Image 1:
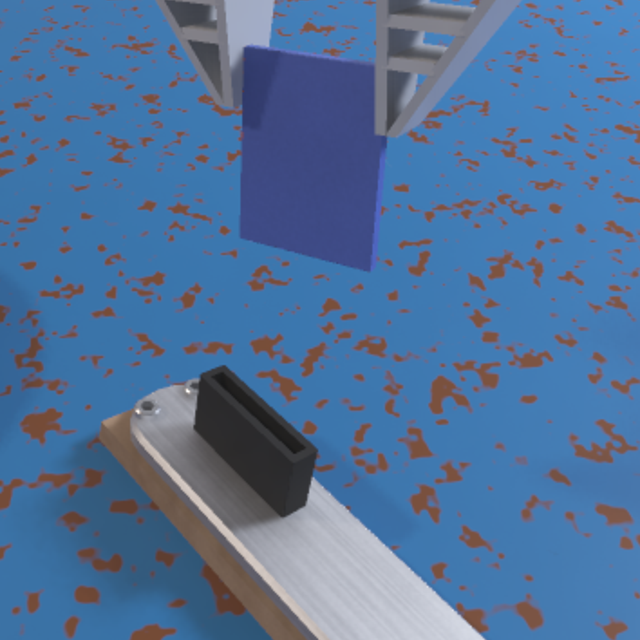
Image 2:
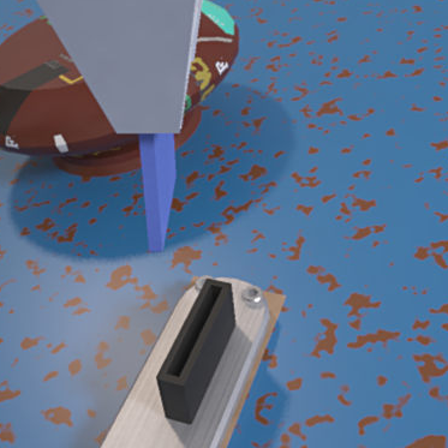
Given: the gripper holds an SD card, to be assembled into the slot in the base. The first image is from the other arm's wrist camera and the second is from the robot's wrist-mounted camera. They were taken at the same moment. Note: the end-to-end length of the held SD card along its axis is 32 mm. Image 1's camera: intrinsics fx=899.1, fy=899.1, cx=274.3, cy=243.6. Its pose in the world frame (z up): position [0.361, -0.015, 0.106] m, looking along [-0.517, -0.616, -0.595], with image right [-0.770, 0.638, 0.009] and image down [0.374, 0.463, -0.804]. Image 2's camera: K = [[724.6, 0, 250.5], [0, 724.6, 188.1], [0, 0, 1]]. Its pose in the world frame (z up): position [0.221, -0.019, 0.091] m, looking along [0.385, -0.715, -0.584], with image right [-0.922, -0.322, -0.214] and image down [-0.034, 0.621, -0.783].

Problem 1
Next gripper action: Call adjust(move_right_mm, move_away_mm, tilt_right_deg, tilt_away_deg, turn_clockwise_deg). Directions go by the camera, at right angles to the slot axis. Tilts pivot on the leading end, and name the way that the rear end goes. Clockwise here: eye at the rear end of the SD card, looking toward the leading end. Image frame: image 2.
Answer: adjust(2.3, 4.3, -5, -8, 19)
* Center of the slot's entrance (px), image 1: (256, 410)
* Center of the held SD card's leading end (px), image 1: (305, 253)
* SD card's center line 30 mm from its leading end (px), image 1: (315, 68)
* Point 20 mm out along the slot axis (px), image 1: (271, 323)
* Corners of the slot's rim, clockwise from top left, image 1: (210, 376), (222, 371), (306, 448), (294, 454)
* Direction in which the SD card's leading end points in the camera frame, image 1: [-0.04, 0.92, 0.39]
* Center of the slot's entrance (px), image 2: (196, 328)
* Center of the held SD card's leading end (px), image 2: (163, 211)
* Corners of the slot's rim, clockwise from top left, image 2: (210, 284), (223, 287), (179, 377), (165, 373)
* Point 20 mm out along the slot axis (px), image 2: (185, 261)
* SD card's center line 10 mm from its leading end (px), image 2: (160, 161)
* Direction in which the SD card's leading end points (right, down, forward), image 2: [0.00, 0.86, 0.52]
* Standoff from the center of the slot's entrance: 37.1 mm
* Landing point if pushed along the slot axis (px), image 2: (188, 346)
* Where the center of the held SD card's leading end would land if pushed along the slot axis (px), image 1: (274, 425)
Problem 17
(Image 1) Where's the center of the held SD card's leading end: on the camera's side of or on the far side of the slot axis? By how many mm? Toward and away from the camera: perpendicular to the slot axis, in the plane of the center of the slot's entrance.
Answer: Camera's side, 3.2 mm
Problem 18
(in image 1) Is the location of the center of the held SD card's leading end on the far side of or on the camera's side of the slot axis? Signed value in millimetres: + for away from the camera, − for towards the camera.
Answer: -3.2
